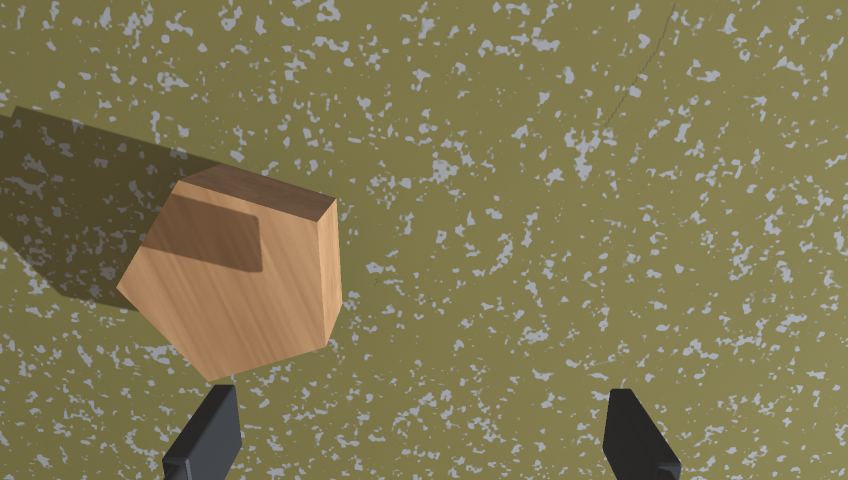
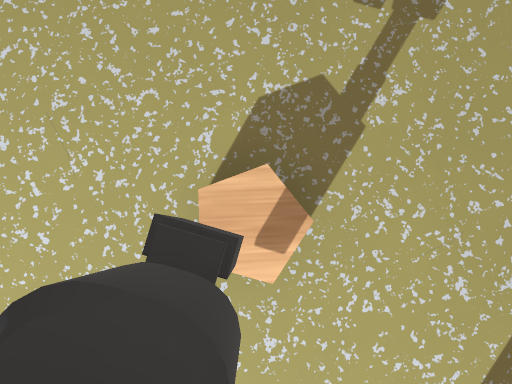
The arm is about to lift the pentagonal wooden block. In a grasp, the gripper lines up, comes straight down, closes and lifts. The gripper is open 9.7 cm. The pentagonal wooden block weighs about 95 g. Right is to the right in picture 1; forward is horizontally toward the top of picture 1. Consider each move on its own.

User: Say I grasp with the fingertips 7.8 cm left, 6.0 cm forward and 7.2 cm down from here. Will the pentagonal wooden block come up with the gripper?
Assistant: No

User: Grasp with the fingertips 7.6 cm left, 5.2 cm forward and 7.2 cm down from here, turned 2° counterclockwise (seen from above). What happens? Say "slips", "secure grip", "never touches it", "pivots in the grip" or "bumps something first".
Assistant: slips

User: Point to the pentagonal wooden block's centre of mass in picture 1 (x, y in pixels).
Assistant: [248, 268]

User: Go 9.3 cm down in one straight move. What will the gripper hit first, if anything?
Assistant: The pentagonal wooden block

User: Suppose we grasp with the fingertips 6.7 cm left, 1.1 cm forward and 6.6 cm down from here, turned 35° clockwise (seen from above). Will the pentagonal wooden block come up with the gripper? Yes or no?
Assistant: Yes

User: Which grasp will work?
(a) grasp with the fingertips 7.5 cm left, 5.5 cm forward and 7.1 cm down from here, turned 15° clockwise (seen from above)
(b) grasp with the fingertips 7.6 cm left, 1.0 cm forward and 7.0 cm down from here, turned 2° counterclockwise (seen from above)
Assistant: (b)
